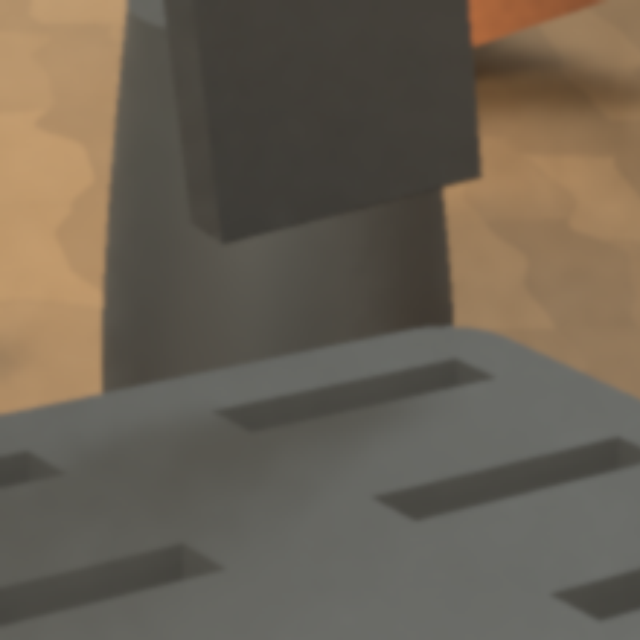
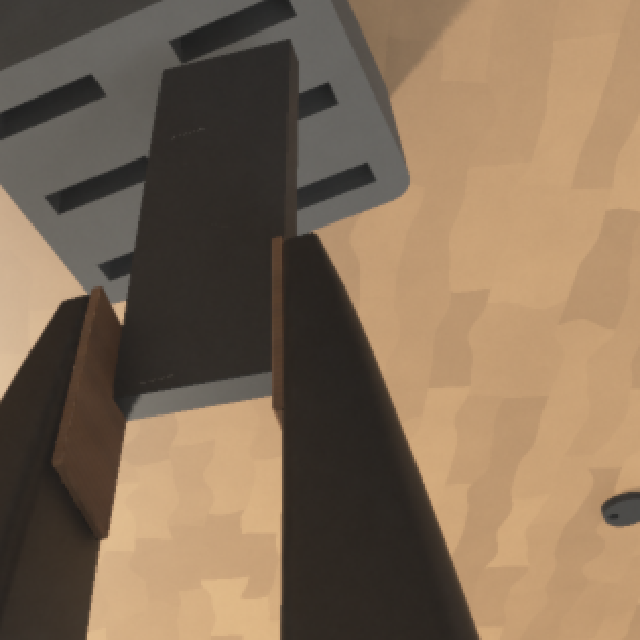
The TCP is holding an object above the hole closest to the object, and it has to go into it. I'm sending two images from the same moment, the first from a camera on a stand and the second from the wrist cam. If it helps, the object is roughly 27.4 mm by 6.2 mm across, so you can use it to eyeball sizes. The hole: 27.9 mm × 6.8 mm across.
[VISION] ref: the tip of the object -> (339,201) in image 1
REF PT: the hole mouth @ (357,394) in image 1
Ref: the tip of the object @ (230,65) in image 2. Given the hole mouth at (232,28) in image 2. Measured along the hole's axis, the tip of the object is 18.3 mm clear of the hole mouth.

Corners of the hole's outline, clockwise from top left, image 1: (211,411), (456,358), (497,378), (251,432)
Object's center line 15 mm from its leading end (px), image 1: (323,46)
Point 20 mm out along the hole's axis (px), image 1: (357,191)
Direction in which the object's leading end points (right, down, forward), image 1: [0.00, 0.86, 0.50]
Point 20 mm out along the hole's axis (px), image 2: (236,80)
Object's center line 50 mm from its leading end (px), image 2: (215,239)
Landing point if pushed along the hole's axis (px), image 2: (226,19)
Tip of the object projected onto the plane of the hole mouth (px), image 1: (340,386)
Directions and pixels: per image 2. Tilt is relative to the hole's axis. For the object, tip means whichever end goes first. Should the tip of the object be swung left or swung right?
It should be swung left.
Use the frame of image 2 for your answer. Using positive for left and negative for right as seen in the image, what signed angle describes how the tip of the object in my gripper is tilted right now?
-6°
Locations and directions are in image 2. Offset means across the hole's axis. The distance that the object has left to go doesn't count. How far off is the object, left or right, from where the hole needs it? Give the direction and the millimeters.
1 mm left
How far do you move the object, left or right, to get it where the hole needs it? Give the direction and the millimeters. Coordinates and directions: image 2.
1 mm right
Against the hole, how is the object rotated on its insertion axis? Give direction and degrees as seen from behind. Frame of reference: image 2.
Clockwise 6°
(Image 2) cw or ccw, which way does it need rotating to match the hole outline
ccw
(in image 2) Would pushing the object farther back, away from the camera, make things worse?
No
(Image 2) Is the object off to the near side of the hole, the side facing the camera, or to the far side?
near
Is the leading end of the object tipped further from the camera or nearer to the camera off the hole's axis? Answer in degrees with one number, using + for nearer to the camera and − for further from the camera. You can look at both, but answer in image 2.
+3
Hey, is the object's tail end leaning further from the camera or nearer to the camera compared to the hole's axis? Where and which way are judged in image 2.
Further
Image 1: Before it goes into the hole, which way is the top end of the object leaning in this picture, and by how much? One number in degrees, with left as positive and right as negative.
5°
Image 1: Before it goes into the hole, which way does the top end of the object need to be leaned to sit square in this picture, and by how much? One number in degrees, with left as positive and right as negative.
-5°
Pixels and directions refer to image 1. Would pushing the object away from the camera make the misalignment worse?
Yes
